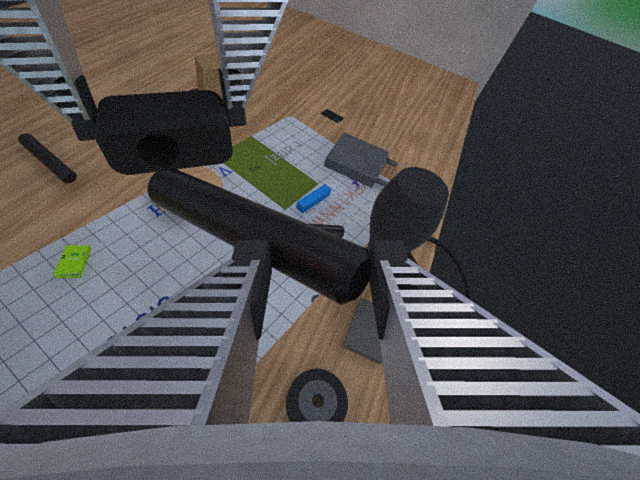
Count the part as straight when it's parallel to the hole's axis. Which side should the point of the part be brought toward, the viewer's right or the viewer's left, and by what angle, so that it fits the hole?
The viewer's right, 29°

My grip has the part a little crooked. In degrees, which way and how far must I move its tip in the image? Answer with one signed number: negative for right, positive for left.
-29°

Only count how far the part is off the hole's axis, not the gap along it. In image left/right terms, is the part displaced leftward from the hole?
No

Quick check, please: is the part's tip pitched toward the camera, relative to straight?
No

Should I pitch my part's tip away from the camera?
No.

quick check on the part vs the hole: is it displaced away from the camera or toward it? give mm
toward the camera, 1.7 mm

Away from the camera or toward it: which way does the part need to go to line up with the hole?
away

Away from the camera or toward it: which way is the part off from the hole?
toward
